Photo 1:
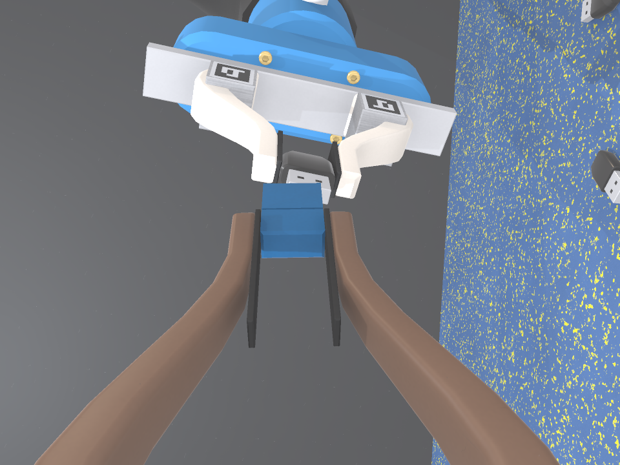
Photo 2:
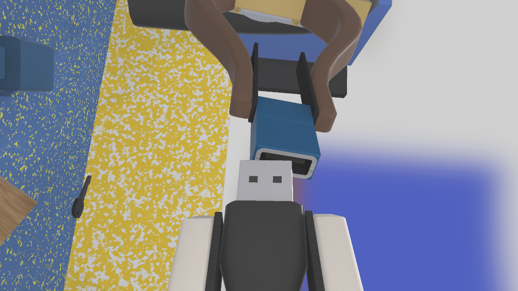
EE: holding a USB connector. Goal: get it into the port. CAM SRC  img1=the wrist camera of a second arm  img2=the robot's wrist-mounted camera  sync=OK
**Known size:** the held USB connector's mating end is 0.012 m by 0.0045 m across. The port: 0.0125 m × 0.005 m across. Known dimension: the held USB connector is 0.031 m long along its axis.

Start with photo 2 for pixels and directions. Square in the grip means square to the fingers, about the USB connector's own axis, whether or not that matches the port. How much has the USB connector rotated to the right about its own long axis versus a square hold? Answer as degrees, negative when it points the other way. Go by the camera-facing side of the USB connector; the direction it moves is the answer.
0
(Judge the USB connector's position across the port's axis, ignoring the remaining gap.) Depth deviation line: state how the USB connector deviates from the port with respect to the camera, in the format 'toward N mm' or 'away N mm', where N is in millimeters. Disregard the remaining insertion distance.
toward 1 mm
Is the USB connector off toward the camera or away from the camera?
toward the camera
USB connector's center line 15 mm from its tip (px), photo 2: (264, 221)
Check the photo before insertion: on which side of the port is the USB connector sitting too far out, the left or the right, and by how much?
The left, 5 mm
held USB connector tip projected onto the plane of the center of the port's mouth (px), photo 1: (308, 196)
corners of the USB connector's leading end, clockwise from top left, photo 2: (239, 159), (291, 159), (290, 171), (241, 171)
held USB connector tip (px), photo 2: (265, 165)
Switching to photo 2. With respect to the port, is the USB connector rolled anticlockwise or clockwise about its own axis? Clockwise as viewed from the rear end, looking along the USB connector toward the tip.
anticlockwise
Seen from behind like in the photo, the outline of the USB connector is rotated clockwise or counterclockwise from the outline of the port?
counterclockwise
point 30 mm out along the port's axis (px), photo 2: (294, 273)
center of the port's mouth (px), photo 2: (284, 163)
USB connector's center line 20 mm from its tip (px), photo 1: (306, 171)
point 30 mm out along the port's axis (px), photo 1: (291, 146)
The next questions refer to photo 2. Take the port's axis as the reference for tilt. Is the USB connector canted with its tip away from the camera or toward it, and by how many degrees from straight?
Tip toward the camera, 11°
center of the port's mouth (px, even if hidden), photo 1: (292, 195)
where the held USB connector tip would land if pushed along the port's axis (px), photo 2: (265, 161)
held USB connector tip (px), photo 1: (308, 193)
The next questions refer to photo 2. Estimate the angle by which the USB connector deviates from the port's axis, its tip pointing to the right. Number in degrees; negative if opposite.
+3
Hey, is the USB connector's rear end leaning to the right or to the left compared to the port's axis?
left
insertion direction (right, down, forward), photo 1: [0.03, 0.57, -0.82]
